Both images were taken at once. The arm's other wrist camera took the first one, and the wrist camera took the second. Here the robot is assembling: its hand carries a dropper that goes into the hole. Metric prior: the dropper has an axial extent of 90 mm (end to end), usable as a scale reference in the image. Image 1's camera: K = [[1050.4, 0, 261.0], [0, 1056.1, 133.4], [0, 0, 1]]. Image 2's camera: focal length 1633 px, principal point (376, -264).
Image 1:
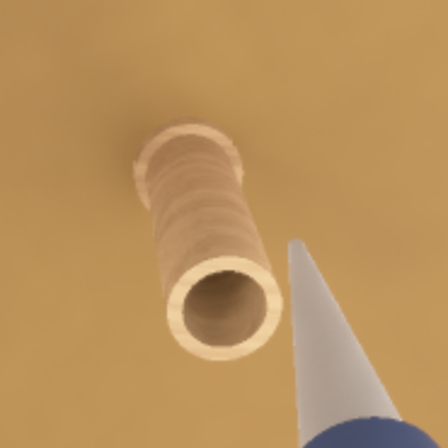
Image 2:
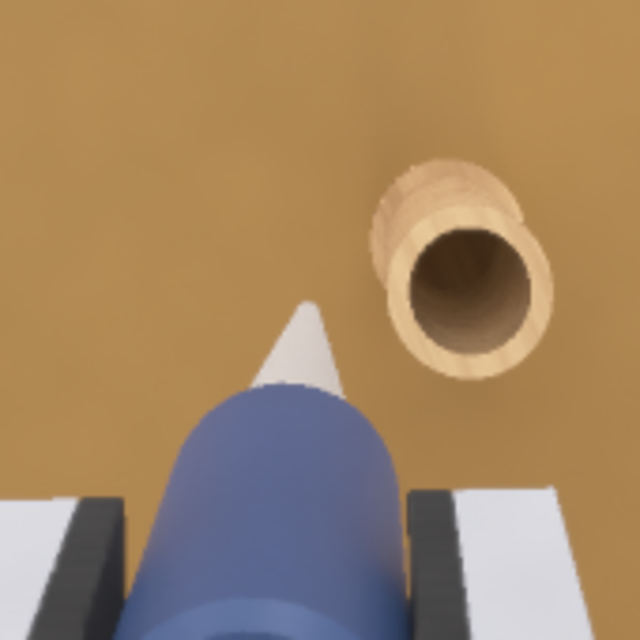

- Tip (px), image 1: (296, 246)
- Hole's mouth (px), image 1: (225, 309)
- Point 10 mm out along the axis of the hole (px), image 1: (234, 344)
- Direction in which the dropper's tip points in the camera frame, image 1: [-0.08, -0.29, 0.95]
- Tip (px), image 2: (307, 314)
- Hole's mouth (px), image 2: (469, 290)
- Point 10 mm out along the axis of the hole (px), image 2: (475, 303)
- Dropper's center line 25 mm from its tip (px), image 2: (298, 383)
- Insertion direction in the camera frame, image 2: [0.00, 0.21, 0.98]
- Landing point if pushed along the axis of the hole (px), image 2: (311, 301)
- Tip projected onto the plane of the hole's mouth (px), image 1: (283, 219)
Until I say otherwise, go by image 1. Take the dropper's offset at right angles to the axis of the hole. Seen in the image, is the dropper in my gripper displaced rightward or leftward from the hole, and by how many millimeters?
Rightward, 12.4 mm
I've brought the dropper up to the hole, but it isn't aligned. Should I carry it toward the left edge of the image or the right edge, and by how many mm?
The left edge, 12.4 mm
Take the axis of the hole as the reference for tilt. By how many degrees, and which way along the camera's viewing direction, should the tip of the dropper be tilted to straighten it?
3° toward the camera
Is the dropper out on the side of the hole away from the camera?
No
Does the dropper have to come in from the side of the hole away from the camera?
No
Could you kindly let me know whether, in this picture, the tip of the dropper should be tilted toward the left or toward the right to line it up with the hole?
The tip should be tilted toward the left.
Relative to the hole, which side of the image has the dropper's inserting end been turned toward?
Right
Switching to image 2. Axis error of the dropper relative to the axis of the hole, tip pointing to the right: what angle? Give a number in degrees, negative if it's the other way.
-1
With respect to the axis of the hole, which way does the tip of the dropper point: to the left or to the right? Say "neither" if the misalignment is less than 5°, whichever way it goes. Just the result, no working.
neither
